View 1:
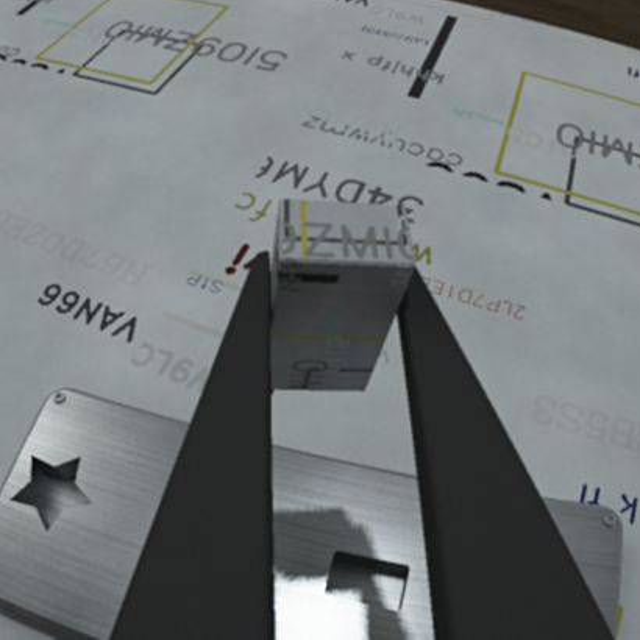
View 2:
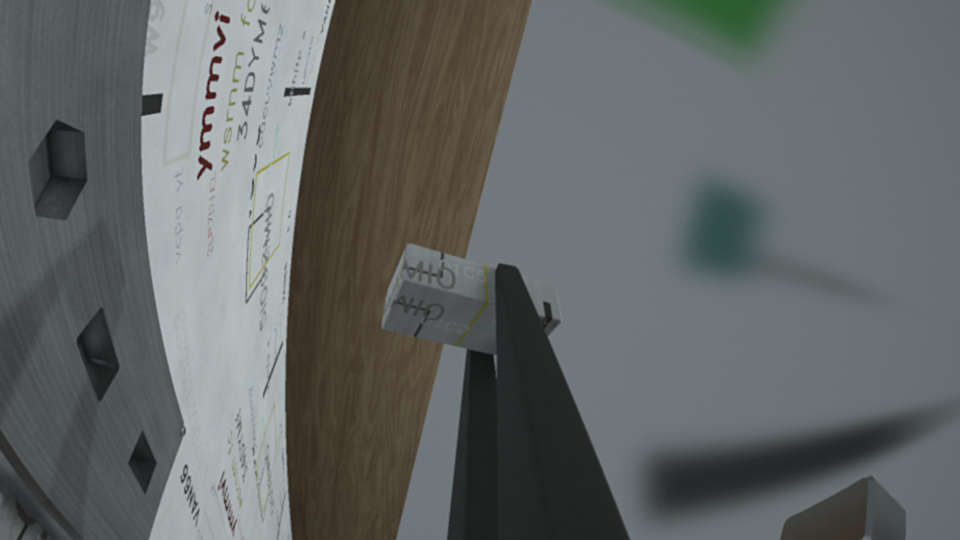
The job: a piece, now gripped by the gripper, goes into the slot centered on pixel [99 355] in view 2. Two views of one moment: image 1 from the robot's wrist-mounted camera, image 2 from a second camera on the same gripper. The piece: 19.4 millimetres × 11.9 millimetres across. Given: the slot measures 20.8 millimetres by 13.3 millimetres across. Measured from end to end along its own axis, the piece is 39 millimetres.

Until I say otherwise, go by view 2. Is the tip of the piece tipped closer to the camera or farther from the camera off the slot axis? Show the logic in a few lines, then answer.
Tip at (393, 287)
20 mm back along its center line: (472, 307)
If it were straight, that would be at (475, 299)
The difference has a component of 1.7 px farther from the camera
At about 1.15 px/mm, that's 1.7 / 1.15 = 1.5 mm
Its rear end leans asin(1.5 / 20) = 4° that way, so its tip points closer to the camera
So: Closer
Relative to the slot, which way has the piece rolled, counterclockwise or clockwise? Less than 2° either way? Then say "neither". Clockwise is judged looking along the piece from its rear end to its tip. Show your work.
Across its tip, its midline runs from (390, 305) to (396, 269)
Matched to the slot, that would run from (392, 300) to (394, 274)
So it's rolled about 17° counterclockwise
So: Counterclockwise
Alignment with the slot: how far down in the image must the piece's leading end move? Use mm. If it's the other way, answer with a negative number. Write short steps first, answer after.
Tip at (393, 287), slot at (99, 355)
Gap along the axis ≈ 71.3 mm
Pushed straight in, it lands at (123, 240)
Its miss has a component of 118.6 px up in the image
Scale that way ≈ 4.09 px/mm
Offset = 118.6 / 4.09 = 29.0 mm
So: 29.0
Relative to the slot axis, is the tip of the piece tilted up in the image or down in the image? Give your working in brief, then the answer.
Tip at (393, 287)
20 mm back along its center line: (472, 307)
If it were straight, that would be at (475, 299)
The difference has a component of 7.7 px down in the image
At about 4.06 px/mm, that's 7.7 / 4.06 = 1.9 mm
Its rear end leans asin(1.9 / 20) = 5° that way, so its tip points up in the image
So: Up
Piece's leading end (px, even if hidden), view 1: (313, 364)
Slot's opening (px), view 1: (367, 580)
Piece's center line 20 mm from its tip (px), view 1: (327, 305)
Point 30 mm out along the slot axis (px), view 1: (378, 550)
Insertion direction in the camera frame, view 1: [0.00, 0.70, 0.72]
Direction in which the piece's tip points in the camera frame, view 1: [-0.11, 0.67, 0.74]
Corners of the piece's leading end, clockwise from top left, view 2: (406, 243), (401, 279), (381, 327), (386, 292)
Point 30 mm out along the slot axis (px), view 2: (203, 382)
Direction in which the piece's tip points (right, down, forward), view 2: [-0.92, -0.26, -0.29]
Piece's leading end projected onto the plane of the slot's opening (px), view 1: (310, 495)
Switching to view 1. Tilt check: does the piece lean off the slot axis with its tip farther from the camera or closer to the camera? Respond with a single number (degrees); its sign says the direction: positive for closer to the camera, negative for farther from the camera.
-1
